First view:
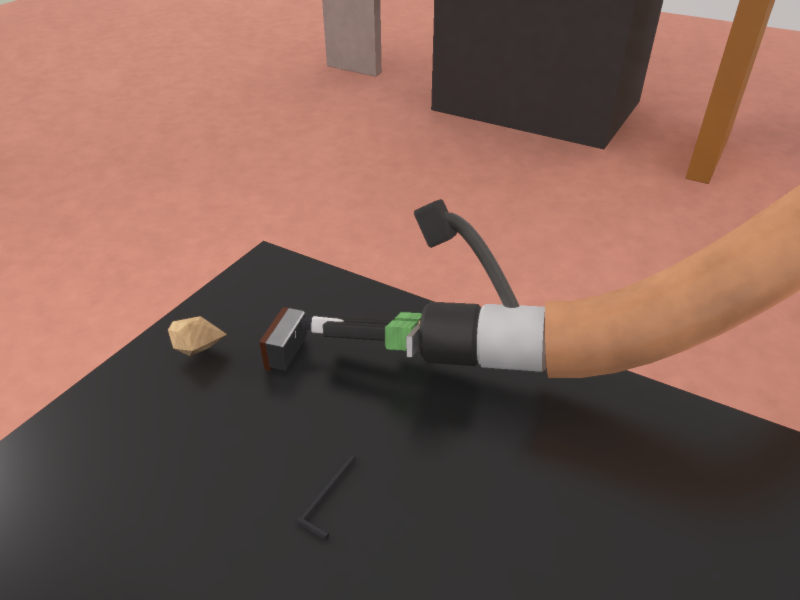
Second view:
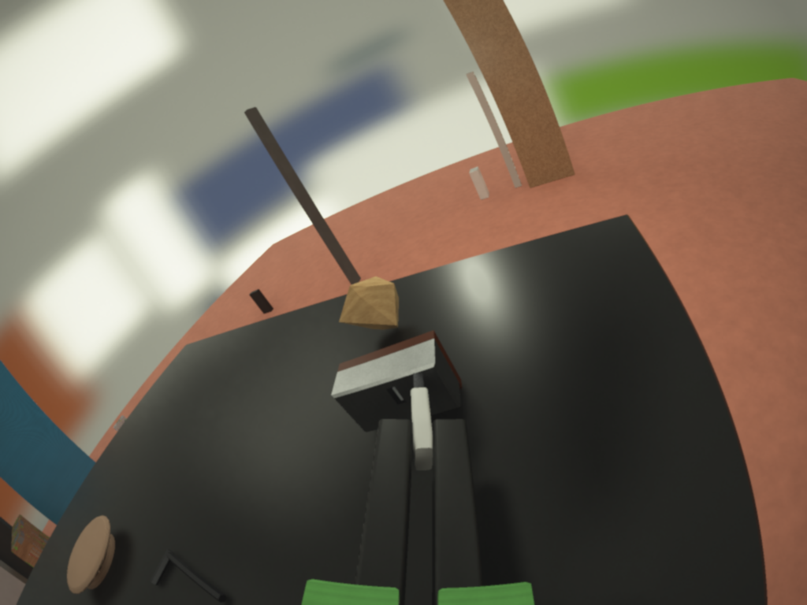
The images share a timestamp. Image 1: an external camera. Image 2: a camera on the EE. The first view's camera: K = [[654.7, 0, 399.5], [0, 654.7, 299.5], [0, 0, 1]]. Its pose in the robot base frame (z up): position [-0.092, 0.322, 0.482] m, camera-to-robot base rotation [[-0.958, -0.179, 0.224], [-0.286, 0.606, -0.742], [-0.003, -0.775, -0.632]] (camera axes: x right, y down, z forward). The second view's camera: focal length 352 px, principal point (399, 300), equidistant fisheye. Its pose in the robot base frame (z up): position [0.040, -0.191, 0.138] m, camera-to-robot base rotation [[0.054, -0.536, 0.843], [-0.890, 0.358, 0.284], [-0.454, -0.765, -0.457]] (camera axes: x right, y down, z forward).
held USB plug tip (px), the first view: (301, 323)
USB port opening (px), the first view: (296, 335)
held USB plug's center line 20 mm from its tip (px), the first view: (320, 325)
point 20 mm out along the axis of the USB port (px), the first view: (314, 338)
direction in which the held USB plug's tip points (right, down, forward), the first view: [-0.98, -0.09, 0.18]
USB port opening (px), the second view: (396, 395)
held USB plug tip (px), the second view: (417, 382)
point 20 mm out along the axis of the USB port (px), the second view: (393, 428)
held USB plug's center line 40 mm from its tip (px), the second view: (423, 451)
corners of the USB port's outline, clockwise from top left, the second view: (385, 389), (394, 386), (406, 402), (397, 404)
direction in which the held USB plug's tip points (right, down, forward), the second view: [-0.01, -0.47, 0.88]
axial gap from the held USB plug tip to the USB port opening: 0.7 mm
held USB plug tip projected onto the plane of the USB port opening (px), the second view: (417, 381)
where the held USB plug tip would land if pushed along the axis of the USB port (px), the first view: (301, 323)
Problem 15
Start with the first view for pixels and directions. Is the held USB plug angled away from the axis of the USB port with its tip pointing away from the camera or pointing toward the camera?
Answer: toward
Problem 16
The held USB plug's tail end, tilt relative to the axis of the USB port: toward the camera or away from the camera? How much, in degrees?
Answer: away, 2°
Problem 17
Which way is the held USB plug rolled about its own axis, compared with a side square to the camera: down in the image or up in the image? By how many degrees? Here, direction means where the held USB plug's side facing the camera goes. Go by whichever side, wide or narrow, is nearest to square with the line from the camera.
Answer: Can't tell exactly from this view: somewhere between 3° down and 44° down. A closer look or another angle would help.
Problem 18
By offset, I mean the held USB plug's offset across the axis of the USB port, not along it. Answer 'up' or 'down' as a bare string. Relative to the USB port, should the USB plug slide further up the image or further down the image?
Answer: down
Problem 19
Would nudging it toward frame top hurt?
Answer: Yes
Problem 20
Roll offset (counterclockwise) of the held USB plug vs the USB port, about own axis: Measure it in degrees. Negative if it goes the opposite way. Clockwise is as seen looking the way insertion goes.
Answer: -25
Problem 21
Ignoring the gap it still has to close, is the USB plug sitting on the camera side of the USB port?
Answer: No
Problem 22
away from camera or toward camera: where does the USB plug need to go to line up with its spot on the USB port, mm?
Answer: toward camera, 6.3 mm
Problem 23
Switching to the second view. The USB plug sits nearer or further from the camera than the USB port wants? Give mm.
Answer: Nearer, 10.8 mm.
